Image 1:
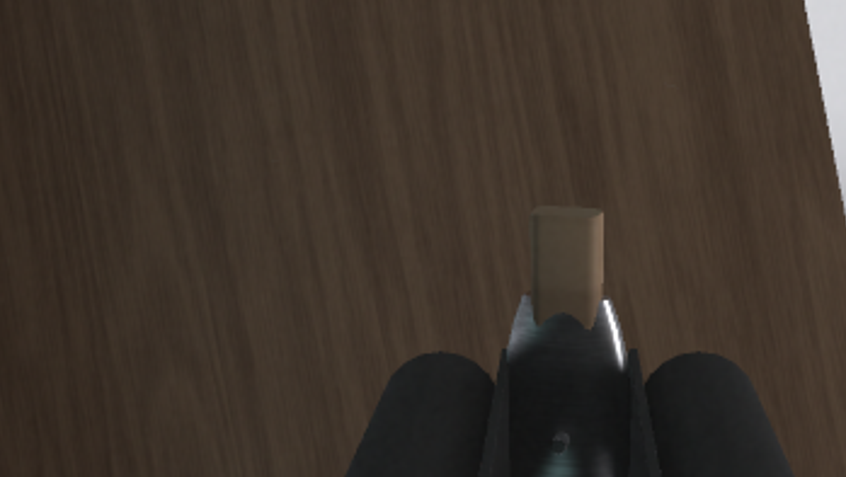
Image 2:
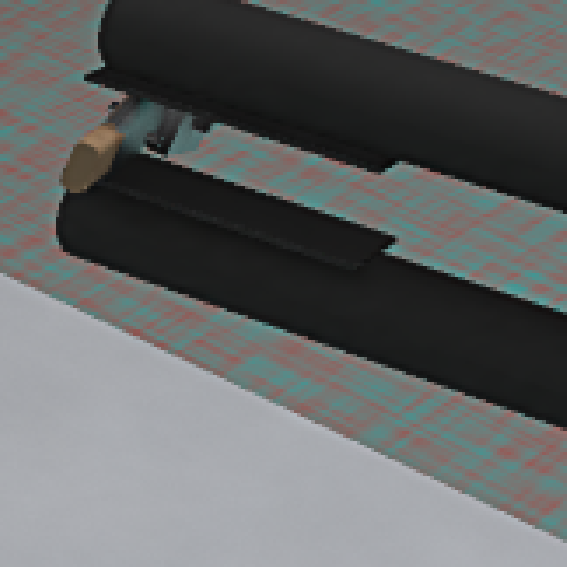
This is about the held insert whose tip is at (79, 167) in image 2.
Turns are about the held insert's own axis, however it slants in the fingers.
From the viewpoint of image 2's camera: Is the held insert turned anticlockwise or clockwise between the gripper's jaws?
Clockwise
